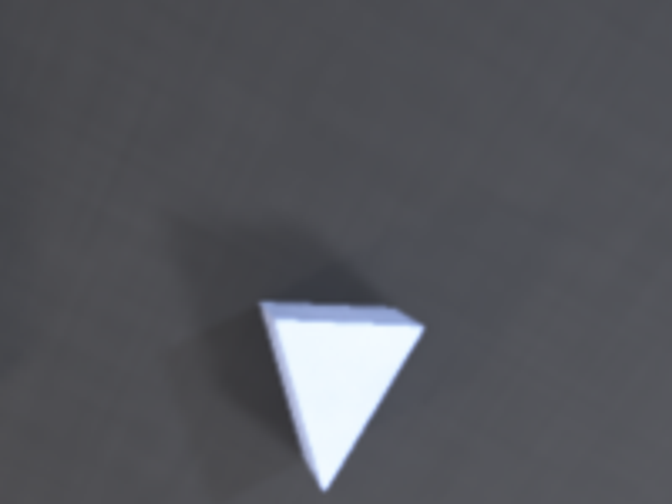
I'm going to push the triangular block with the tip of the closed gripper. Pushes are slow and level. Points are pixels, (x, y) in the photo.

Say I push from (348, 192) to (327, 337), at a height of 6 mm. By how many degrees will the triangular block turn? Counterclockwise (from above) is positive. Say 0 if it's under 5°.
0

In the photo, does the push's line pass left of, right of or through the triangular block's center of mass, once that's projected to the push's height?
Through it
